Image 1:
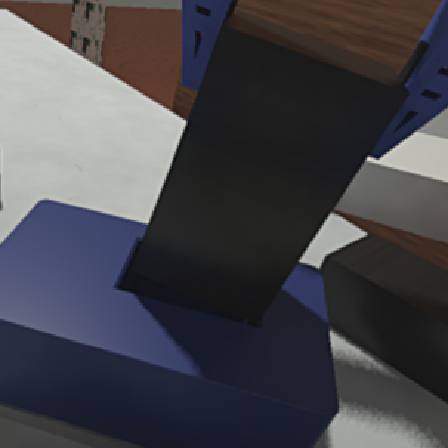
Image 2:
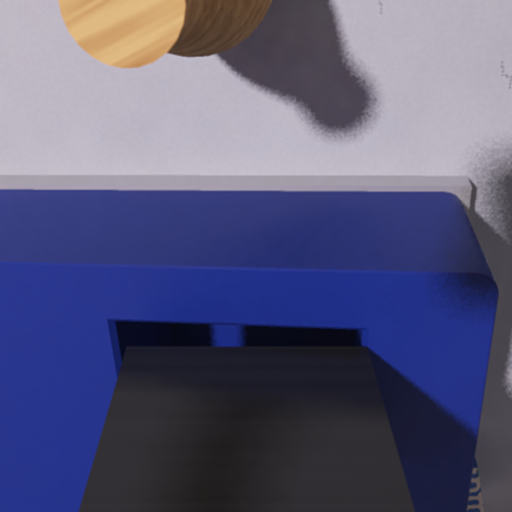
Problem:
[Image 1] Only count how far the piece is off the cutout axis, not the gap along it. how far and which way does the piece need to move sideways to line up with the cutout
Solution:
2 mm left
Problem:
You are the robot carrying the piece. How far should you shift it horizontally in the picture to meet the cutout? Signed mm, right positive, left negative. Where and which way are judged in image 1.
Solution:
-2 mm
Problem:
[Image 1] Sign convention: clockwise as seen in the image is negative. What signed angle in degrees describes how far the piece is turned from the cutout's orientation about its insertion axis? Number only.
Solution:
-3
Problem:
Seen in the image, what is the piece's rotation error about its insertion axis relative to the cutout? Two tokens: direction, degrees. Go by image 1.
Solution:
clockwise 3
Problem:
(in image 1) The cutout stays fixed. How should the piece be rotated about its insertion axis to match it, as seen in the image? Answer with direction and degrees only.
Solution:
counterclockwise 3 degrees
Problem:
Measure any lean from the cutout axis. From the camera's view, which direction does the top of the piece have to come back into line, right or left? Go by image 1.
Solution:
Left
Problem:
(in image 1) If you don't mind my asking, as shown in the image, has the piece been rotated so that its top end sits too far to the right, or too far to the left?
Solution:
Its top end sits 8° too far to the right.
